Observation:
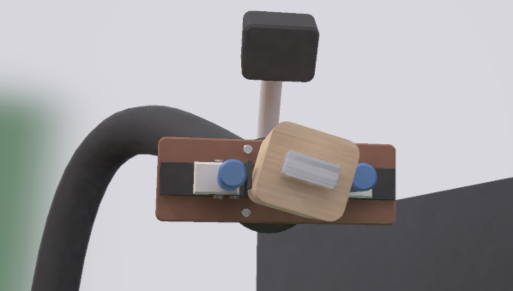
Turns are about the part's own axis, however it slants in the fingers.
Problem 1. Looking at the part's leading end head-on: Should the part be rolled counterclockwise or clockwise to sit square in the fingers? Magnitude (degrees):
15° counterclockwise
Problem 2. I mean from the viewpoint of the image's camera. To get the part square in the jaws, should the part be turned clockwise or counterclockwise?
counterclockwise
